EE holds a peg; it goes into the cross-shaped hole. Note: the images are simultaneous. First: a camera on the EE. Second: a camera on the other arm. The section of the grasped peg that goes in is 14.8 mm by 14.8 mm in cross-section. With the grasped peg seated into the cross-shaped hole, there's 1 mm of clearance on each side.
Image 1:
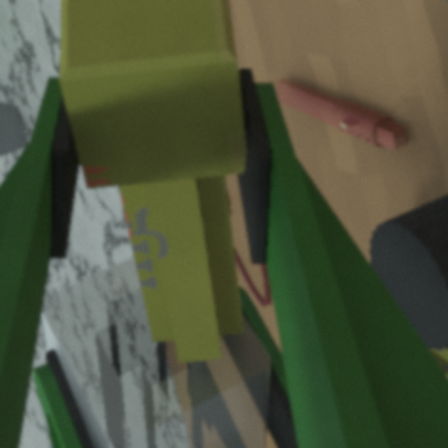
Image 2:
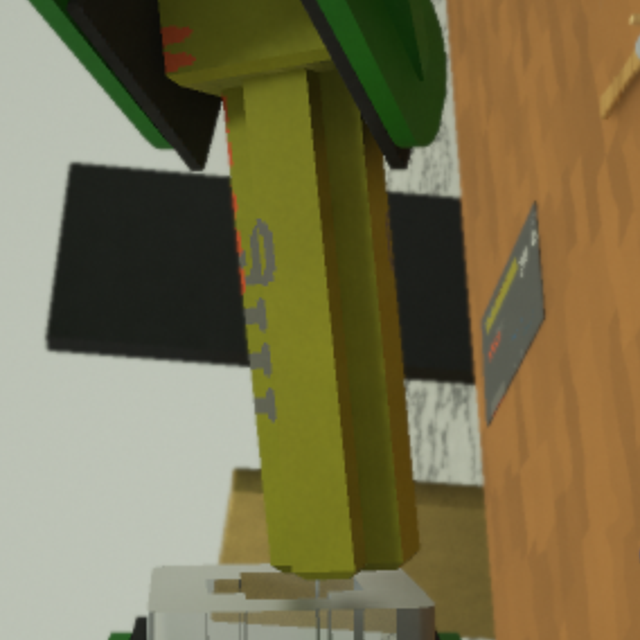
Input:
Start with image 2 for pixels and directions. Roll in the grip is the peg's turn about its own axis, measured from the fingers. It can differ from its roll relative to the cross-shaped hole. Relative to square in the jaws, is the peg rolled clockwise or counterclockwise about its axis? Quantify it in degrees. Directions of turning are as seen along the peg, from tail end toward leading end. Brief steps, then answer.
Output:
Across its leading end, its midline runs from (291, 568) to (403, 565)
Square in the fingers, that would run from (293, 567) to (402, 566)
So it's rolled about 3° counterclockwise
So: Counterclockwise, 3°
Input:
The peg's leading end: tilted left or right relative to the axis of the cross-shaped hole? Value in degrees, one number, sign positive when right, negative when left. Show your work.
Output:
Leading end at (346, 567)
50 mm back along its center line: (300, 98)
If it were straight, that would be at (344, 97)
The difference has a component of 43.8 px left
At about 9.52 px/mm, that's 43.8 / 9.52 = 4.6 mm
Its tail end leans asin(4.6 / 50) = 5° that way, so its leading end points right
So: 5
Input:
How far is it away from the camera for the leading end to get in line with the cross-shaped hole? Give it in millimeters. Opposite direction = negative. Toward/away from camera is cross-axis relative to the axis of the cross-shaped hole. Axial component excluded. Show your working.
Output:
Image 2: leading end at (346, 567), cross-shaped hole at (282, 584)
Image 1: leading end at (197, 321), cross-shaped hole at (152, 331)
Let g be the gap along the axis, d the offset away from image 2's camera, and s the offset to the right in image 2
s ≈ 7.0 mm
In image 2 it looks 1.9 mm out along the axis: 0.98 g + 0.18 d = 1.9
In image 1 it looks 1.1 mm out along the axis: 0.54 g + 0.8 d + 0.27 s = 1.1
Solving: g = 2.4 mm, d = -2.6 mm
So: 2.6
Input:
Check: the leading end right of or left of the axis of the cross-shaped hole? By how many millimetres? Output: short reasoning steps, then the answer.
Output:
Leading end at (346, 567), cross-shaped hole at (282, 584)
Gap along the axis ≈ 2.4 mm
Pushed straight in, it lands at (346, 588)
Its miss has a component of 63.8 px right
Scale that way ≈ 9.15 px/mm
Offset = 63.8 / 9.15 = 7.0 mm
So: Right, 7.0 mm
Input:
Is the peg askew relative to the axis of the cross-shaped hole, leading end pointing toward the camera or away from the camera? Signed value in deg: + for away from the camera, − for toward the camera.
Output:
1
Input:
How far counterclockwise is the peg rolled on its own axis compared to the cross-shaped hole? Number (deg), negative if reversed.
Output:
-25
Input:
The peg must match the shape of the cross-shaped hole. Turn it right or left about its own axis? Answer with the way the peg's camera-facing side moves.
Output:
Right
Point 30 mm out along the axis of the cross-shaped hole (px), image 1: (145, 218)
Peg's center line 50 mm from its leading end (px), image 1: (165, 130)
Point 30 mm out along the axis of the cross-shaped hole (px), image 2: (280, 311)
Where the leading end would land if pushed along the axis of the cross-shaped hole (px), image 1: (197, 329)
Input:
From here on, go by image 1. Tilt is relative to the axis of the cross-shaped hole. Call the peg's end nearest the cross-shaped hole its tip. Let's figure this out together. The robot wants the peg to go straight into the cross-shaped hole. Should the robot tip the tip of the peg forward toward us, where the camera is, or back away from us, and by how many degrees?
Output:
Forward toward us, 3 degrees.
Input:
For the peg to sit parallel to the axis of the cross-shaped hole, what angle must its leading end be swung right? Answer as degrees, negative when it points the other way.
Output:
-4
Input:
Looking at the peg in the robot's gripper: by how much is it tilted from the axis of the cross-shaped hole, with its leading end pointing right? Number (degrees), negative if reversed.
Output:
4
